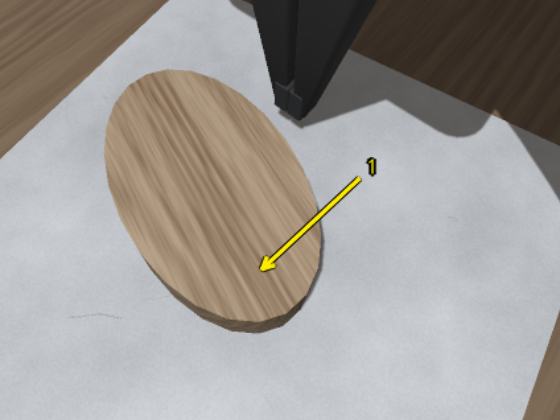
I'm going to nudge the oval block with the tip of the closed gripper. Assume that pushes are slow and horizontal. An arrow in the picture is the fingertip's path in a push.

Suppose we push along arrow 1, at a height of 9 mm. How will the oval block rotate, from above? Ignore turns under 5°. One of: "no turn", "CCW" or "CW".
CW
